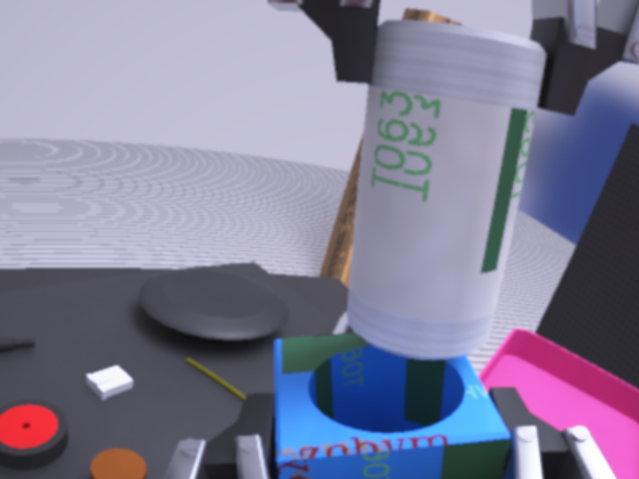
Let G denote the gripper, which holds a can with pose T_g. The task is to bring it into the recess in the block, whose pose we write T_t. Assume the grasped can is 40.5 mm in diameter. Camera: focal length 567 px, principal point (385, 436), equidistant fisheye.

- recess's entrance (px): (386, 384)
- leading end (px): (417, 327)
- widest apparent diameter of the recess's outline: 157 px
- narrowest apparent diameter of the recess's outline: 88 px
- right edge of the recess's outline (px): (464, 387)
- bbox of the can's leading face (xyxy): [353, 299, 480, 359]
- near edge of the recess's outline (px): (383, 433)
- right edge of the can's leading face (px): (480, 335)
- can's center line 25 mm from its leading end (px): (430, 244)
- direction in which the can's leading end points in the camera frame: [-0.11, 0.78, 0.61]
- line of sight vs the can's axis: 64°
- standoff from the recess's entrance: 10 mm
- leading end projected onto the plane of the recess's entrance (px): (416, 357)
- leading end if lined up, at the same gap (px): (387, 351)
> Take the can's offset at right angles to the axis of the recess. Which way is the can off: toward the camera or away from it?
Away from the camera, 14 mm.
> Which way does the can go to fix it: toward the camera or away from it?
Toward the camera, 14 mm.
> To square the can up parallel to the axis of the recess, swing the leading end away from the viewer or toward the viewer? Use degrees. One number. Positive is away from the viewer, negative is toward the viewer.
1
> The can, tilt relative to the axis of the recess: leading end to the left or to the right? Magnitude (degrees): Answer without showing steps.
left, 5°
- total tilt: 6°
